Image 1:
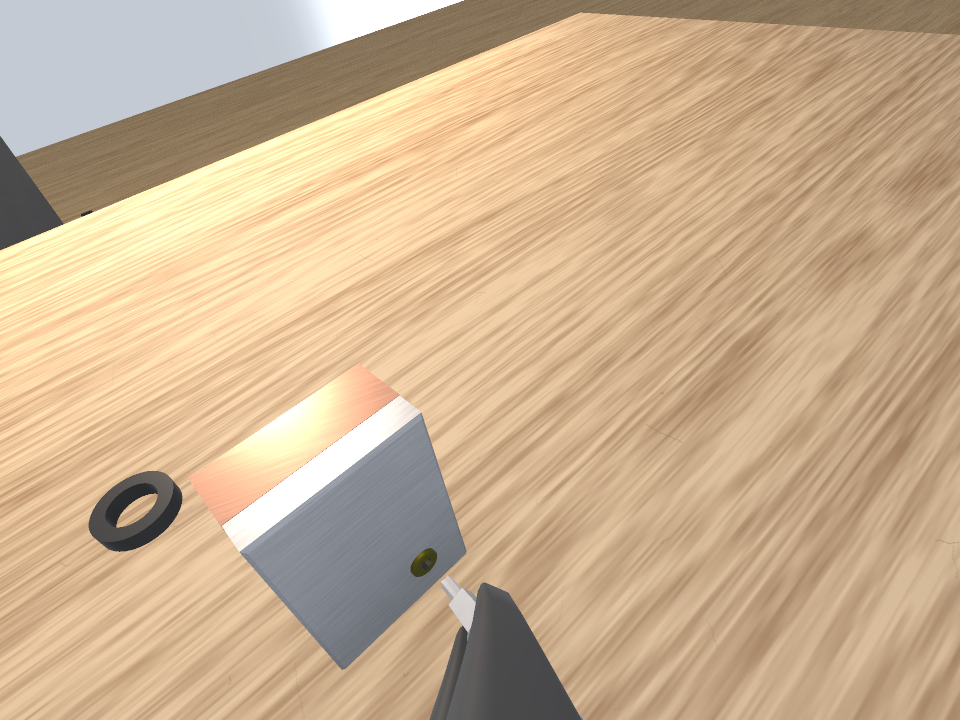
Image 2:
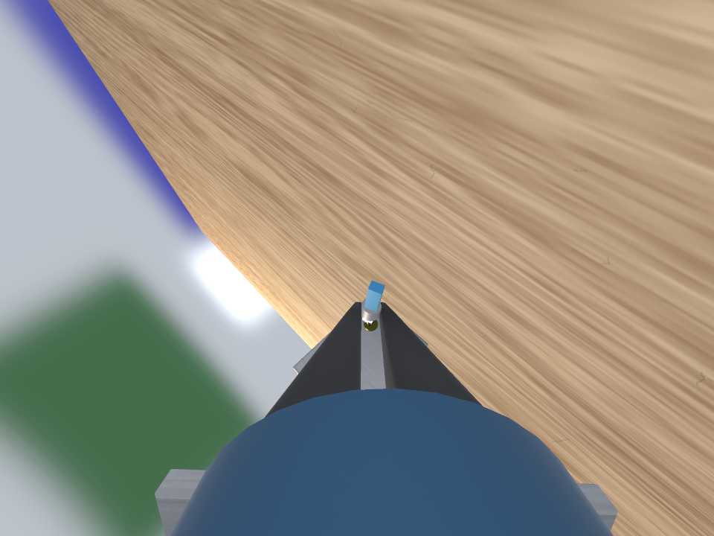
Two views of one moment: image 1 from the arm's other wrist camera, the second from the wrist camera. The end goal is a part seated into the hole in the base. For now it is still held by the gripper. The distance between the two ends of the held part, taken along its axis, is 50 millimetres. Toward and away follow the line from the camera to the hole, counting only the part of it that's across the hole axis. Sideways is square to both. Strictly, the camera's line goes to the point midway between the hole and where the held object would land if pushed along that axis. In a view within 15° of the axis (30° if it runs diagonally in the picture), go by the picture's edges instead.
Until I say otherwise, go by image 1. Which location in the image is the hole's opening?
(426, 564)
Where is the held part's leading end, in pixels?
(445, 581)
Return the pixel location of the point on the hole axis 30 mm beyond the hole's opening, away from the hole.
(500, 640)
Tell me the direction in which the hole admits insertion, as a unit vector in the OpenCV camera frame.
[-0.68, -0.41, 0.60]
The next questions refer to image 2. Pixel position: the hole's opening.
(370, 323)
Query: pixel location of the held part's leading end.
(367, 321)
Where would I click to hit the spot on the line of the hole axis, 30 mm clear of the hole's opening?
(374, 301)
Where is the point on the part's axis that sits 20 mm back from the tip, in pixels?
(370, 310)
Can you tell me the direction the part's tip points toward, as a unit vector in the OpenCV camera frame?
[-0.04, 0.46, 0.89]
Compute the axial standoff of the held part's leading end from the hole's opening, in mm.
9.6
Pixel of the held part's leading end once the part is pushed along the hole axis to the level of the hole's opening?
(366, 327)
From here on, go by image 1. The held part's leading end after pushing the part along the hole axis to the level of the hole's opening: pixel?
(423, 558)
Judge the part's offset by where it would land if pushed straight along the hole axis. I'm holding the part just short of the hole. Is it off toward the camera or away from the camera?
It's off toward the camera.
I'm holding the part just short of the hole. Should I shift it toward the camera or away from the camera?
I should shift it away from the camera.
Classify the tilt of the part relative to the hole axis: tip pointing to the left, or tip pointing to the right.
right
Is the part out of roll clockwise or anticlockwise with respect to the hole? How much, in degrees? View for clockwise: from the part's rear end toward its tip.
Unclear from this view: probably between 17 degrees anticlockwise and 48 degrees anticlockwise. A closer look or another angle would help.
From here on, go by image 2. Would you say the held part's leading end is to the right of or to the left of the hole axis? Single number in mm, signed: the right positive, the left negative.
-2.1
